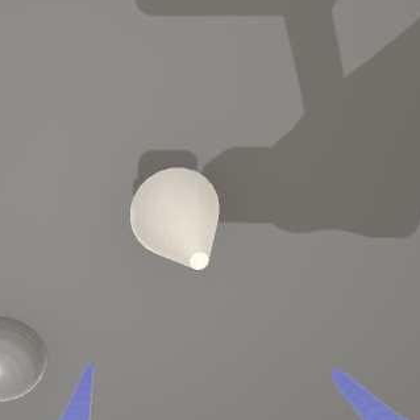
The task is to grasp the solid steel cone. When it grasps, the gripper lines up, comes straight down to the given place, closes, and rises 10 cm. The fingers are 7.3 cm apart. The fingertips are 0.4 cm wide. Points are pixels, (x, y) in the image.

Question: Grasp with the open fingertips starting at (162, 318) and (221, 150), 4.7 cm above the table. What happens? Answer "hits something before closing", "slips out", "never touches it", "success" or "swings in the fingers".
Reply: success
